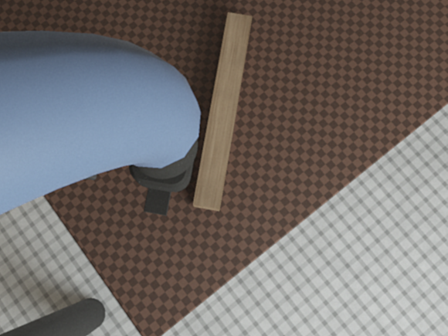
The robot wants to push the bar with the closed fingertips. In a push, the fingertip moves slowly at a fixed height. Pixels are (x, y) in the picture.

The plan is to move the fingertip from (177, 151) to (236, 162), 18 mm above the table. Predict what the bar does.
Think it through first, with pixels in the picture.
In the picture, it goes mostly right.
The center of mass is at (223, 109).
The push's line passes below the center of mass.
Pushing right, below the center of mass, turns it counterclockwise.
Answer: It slides, and turns counterclockwise by about 20° (seen from above).
